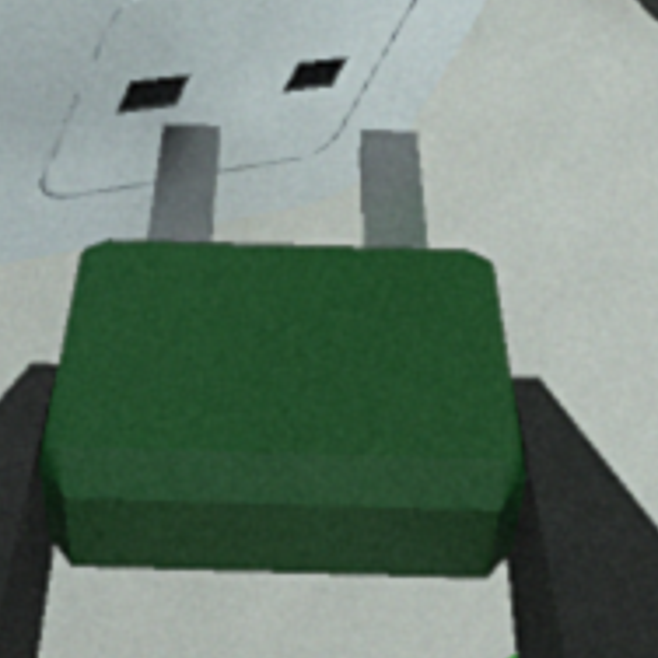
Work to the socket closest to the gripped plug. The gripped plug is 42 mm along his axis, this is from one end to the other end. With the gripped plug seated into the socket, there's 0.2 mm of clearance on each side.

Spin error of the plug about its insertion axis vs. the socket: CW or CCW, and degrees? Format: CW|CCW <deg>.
CCW 21

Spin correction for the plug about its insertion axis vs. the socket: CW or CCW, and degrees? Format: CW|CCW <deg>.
CW 21

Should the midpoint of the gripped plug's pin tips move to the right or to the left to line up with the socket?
left

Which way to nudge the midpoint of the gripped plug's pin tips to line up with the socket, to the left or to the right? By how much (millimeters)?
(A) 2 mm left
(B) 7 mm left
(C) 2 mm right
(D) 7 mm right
A

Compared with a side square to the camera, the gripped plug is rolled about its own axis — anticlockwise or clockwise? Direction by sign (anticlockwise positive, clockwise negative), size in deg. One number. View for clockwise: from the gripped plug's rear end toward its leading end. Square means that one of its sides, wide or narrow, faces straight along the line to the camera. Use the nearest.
0

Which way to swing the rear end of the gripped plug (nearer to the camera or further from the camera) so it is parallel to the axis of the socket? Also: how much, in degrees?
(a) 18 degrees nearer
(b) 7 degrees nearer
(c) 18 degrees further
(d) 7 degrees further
c

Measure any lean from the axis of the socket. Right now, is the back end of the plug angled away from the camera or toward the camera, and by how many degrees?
Toward the camera, 18 degrees

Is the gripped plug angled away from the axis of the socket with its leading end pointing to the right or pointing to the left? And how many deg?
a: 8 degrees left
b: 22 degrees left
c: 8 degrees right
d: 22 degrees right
d

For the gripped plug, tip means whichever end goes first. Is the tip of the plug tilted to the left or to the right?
The tip is tilted to the right.

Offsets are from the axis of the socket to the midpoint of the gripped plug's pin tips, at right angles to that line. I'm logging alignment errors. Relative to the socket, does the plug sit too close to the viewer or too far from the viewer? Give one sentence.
It sits too far from the viewer.

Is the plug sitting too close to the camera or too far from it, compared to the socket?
Too far

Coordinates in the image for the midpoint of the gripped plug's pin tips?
(289, 137)

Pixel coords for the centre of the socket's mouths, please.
(238, 83)

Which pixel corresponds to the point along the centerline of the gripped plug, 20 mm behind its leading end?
(286, 299)

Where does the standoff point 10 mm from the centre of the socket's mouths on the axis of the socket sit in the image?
(274, 155)

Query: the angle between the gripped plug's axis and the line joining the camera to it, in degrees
48

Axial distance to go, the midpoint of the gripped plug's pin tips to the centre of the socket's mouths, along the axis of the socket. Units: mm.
8 mm

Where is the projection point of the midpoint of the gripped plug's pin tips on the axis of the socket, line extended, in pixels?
(266, 139)

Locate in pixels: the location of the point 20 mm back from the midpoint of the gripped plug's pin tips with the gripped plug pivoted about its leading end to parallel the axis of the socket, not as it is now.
(375, 299)

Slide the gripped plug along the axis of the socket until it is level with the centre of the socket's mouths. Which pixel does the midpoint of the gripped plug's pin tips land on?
(261, 81)
